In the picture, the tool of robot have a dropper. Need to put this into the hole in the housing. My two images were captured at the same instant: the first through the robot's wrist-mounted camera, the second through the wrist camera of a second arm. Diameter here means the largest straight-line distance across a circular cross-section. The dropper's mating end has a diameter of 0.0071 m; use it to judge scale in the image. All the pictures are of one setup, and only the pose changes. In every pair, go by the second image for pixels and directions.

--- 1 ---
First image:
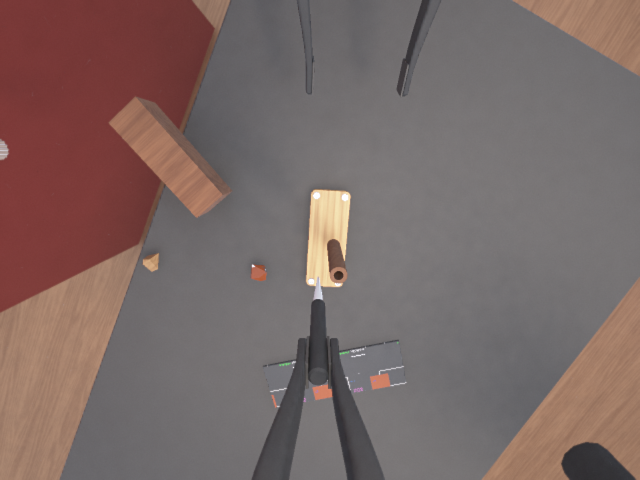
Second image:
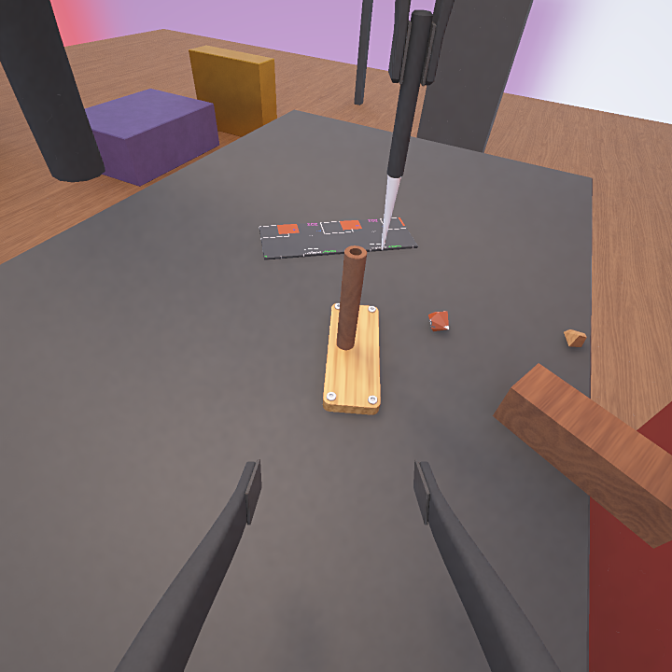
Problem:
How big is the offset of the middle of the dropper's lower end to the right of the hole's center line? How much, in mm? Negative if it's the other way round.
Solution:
15.7

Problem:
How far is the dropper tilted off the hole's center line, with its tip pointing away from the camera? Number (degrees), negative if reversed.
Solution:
0
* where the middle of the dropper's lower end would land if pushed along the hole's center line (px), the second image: (381, 252)

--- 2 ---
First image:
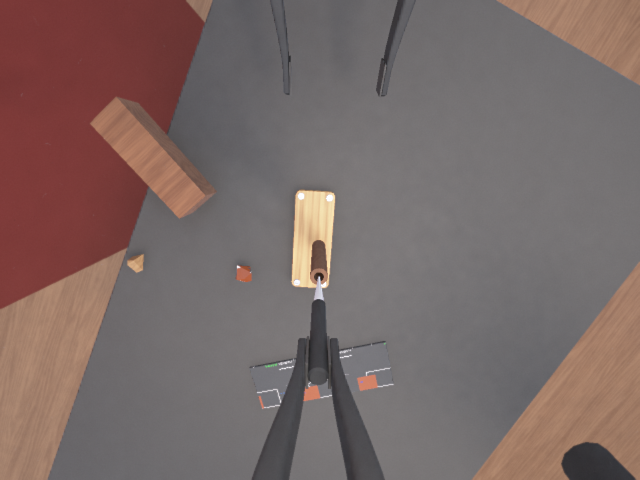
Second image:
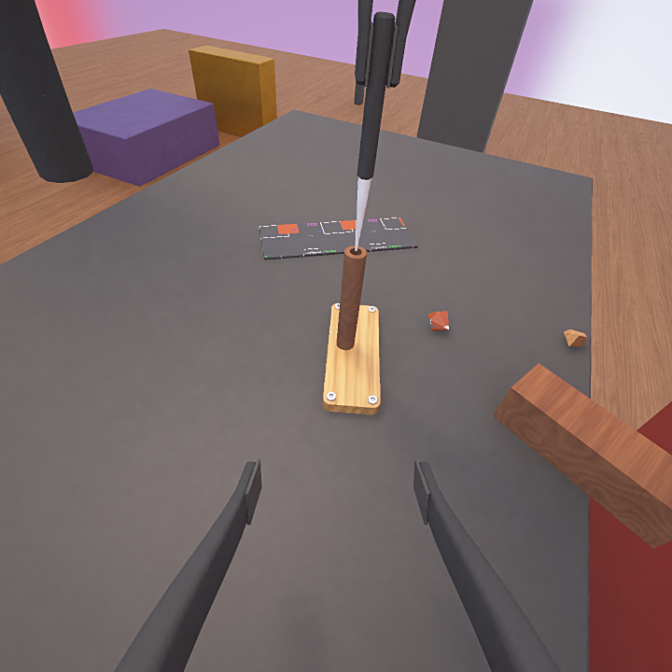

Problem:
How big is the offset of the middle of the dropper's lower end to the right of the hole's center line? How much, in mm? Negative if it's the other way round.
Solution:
0.0

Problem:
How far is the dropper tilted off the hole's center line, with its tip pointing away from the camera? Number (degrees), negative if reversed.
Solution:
0
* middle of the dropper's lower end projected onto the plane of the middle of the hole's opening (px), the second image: (355, 251)

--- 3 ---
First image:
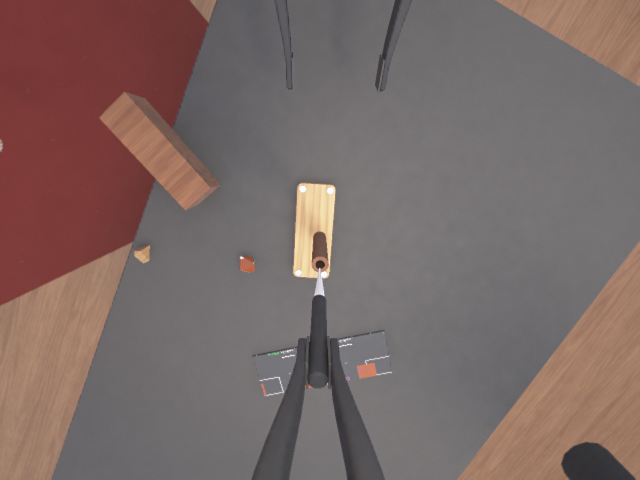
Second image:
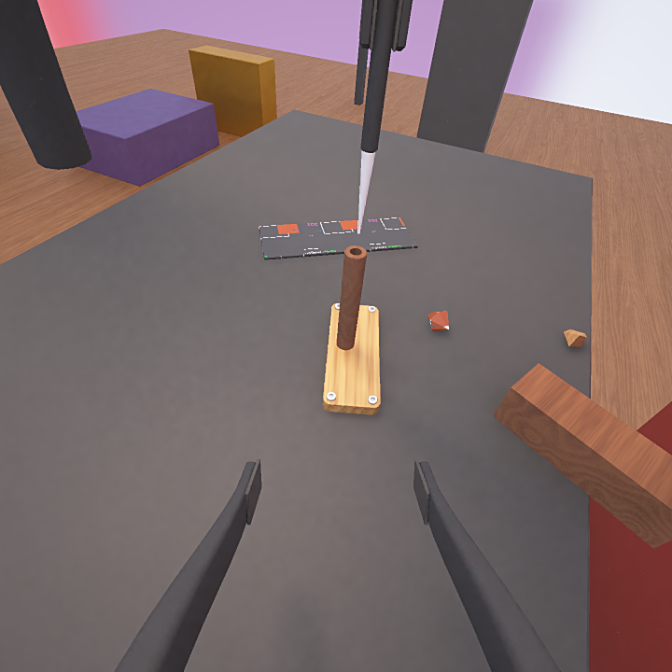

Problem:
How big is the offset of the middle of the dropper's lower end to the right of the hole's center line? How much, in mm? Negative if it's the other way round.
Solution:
0.4

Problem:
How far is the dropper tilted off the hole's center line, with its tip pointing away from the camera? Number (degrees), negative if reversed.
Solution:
-4
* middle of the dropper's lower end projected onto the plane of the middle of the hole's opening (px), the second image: (356, 253)

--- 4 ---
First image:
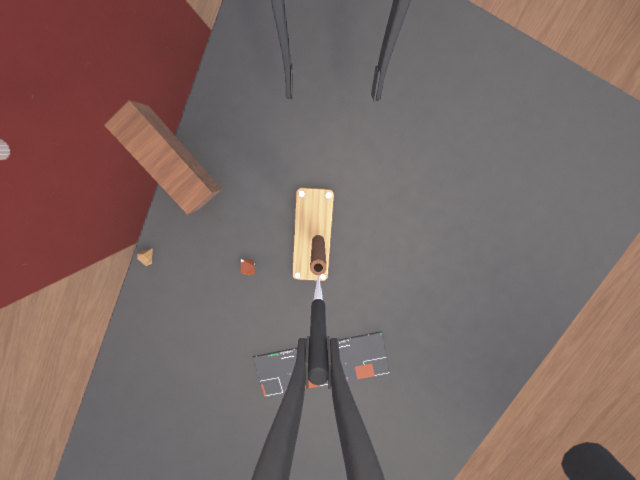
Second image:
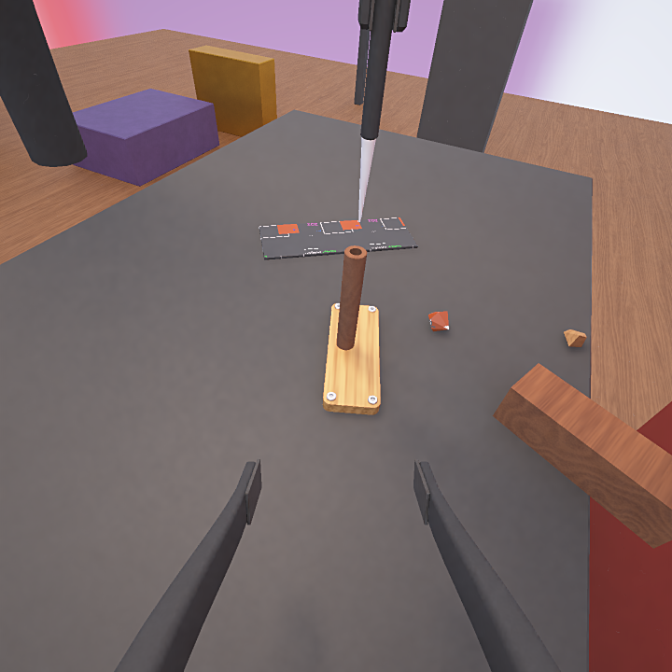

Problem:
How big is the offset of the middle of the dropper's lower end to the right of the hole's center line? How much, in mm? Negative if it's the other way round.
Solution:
0.0

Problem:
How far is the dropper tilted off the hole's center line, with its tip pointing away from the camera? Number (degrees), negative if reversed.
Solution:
0
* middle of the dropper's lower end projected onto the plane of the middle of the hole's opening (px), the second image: (355, 251)

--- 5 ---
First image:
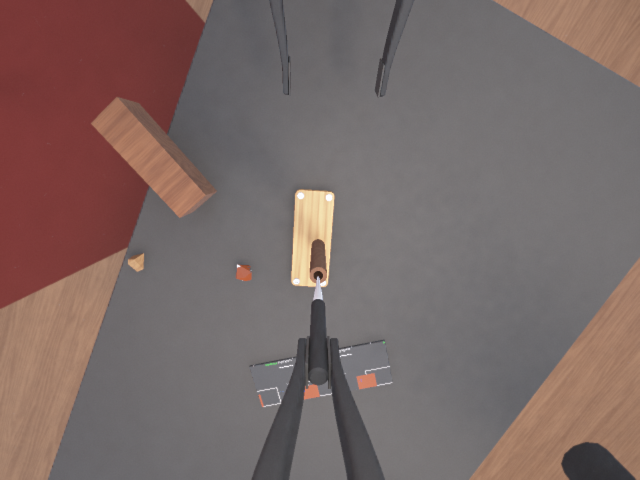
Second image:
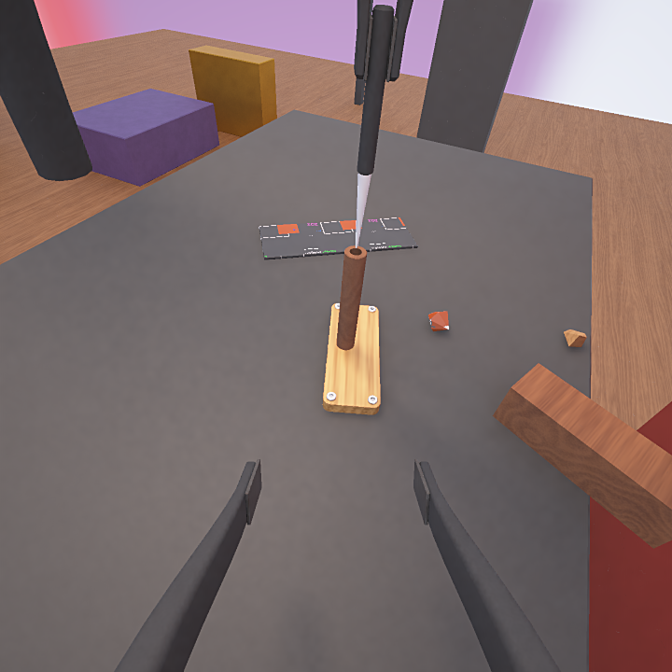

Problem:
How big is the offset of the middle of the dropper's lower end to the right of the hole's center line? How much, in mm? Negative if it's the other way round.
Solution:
0.0

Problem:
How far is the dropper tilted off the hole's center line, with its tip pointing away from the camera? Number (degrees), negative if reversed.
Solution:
0
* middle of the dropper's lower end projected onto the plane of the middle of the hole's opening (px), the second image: (355, 251)
